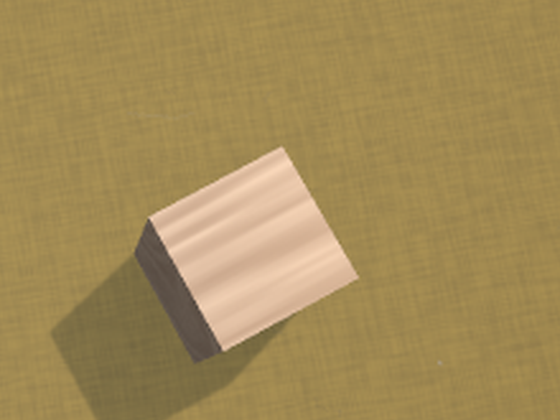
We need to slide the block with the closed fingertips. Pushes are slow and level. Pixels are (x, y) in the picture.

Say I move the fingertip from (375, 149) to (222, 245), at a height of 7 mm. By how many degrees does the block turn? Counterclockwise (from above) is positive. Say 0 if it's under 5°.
39
